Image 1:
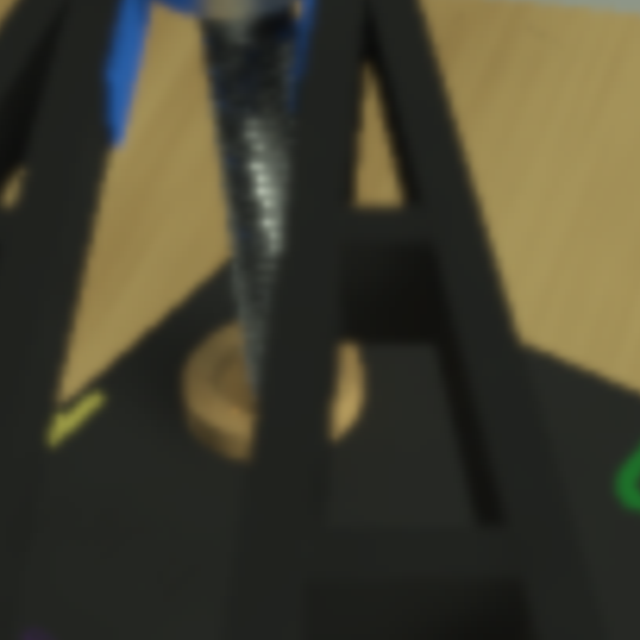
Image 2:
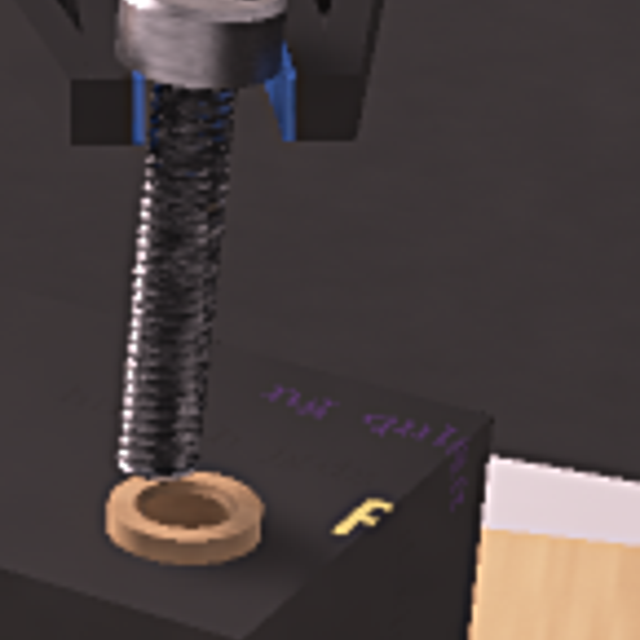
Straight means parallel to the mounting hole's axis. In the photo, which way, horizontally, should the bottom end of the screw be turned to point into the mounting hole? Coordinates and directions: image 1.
Left
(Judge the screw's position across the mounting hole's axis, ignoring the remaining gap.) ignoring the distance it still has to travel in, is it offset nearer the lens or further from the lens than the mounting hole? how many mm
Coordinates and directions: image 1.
nearer the lens, 3.0 mm
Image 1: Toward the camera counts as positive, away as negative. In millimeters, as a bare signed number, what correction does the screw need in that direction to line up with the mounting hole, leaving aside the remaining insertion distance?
-3.0
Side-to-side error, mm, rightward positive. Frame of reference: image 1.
1.5 mm
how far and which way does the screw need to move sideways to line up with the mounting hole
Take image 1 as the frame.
1.5 mm left
